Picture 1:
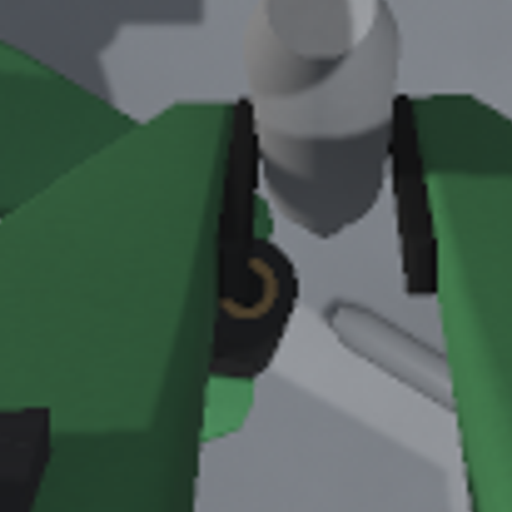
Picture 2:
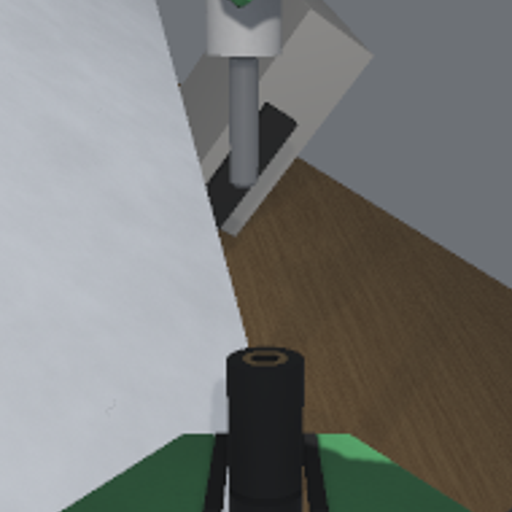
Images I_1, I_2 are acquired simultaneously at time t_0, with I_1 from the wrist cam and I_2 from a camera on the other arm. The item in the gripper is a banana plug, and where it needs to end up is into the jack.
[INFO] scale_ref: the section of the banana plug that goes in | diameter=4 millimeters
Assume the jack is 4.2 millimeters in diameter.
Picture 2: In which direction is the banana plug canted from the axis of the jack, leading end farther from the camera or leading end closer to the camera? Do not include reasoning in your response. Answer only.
Farther

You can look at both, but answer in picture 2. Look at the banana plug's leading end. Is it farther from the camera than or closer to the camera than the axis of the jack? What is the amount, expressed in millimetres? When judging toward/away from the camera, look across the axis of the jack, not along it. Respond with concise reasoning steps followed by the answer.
Leading end at [244, 185], jack at [265, 358]
Gap along the axis ≈ 24.0 mm
Pushed straight in, it lands at [246, 345]
Its miss has a component of 13.2 px farther from the camera
Scale that way ≈ 2.13 px/mm
Offset = 13.2 / 2.13 = 6.2 mm
Answer: 6.2 mm farther

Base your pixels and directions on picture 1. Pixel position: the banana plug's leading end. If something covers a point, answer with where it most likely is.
[325, 217]

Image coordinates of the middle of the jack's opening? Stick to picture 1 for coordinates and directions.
[247, 288]

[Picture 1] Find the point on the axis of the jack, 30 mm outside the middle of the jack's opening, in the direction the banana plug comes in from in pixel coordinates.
[260, 226]

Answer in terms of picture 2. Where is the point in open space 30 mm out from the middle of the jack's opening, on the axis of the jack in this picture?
[263, 145]

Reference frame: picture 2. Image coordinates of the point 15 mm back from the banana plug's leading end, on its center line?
[243, 77]

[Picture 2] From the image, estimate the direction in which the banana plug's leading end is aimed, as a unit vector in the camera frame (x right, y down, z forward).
[-0.01, 0.95, 0.32]

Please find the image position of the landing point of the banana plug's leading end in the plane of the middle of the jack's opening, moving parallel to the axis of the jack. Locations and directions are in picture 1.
[306, 267]

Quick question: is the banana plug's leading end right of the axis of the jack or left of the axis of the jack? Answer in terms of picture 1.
Right
